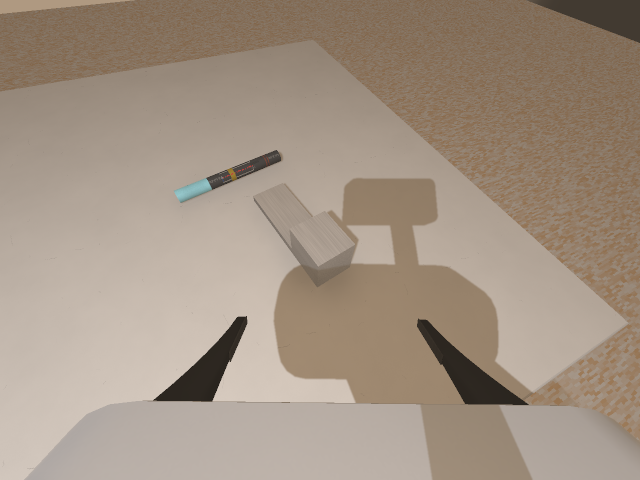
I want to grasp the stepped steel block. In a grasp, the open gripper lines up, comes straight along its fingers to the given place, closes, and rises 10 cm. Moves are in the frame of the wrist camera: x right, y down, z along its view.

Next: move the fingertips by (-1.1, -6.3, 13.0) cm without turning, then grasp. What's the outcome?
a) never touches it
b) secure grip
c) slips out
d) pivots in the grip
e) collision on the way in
c

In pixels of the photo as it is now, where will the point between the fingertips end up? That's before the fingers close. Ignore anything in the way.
(315, 219)

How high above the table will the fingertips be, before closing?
4.0 cm

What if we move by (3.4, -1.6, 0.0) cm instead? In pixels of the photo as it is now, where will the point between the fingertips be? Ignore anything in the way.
(397, 290)

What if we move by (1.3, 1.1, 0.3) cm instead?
(356, 340)

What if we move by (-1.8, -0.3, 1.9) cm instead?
(300, 306)

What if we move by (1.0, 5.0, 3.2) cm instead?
(346, 384)

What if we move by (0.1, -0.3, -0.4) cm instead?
(334, 316)

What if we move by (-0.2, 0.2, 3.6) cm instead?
(327, 307)

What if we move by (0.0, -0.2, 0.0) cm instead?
(332, 317)

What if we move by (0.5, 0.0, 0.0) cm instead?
(342, 321)
